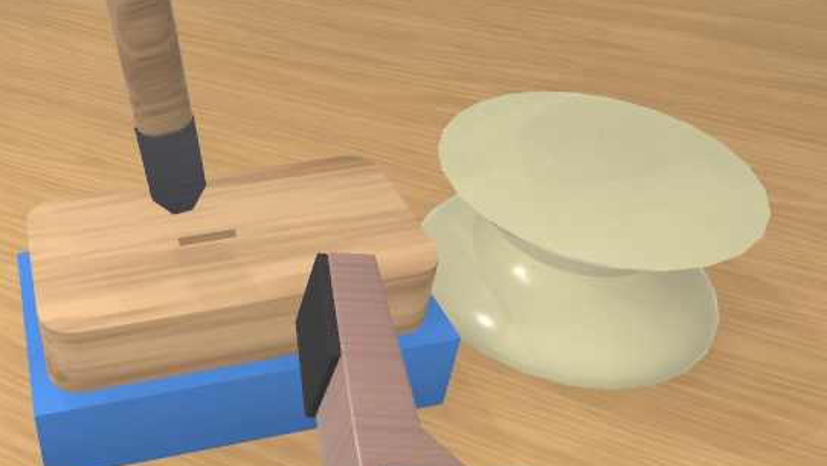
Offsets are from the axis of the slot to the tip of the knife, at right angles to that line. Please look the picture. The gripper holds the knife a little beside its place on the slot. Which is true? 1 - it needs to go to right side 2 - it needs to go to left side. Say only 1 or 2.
1

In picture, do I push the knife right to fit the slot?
Yes

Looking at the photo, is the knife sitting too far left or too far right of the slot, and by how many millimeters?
Too far left, 7 mm

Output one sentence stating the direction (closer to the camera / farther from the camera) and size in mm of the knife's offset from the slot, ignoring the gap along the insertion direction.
The knife is 3 mm farther from the camera.

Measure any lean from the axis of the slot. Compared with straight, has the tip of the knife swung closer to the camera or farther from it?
farther

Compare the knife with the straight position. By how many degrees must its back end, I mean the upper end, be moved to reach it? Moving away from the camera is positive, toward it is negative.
+4°

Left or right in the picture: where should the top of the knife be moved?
Right
